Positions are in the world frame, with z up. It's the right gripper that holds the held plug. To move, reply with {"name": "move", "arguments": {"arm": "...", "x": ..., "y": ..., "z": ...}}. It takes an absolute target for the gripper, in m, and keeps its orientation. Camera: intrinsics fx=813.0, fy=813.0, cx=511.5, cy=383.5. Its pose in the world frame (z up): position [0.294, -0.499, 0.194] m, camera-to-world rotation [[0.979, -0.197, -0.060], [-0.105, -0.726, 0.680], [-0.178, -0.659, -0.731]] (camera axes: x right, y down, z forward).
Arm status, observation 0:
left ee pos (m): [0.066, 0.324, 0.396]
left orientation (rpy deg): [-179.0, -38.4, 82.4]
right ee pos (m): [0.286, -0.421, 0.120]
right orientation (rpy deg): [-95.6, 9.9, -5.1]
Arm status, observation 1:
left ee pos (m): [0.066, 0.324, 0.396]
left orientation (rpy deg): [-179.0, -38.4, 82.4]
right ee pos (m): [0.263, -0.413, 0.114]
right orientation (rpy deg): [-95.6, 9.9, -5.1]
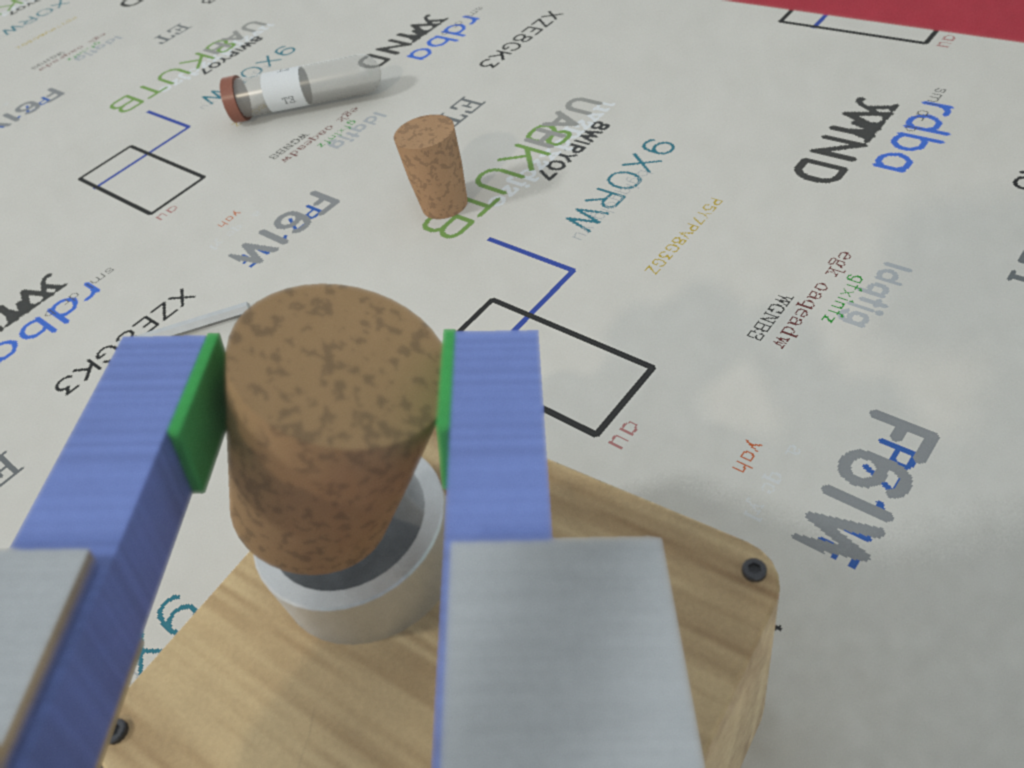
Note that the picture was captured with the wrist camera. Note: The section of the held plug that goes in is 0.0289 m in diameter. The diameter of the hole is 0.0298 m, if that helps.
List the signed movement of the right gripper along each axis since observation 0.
[-0.023, 0.008, -0.006]

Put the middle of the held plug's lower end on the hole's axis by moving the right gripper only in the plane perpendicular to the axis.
{"name": "move", "arguments": {"arm": "right", "x": 0.264, "y": -0.407, "z": 0.114}}
